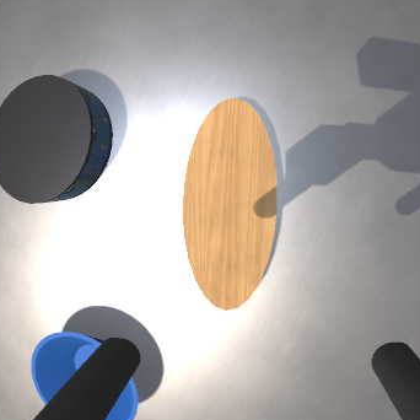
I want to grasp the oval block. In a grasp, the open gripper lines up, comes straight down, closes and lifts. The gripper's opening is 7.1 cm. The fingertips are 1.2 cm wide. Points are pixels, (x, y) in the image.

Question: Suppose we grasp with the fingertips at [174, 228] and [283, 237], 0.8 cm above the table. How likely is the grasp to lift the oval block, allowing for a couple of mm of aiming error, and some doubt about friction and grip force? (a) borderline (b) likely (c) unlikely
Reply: b
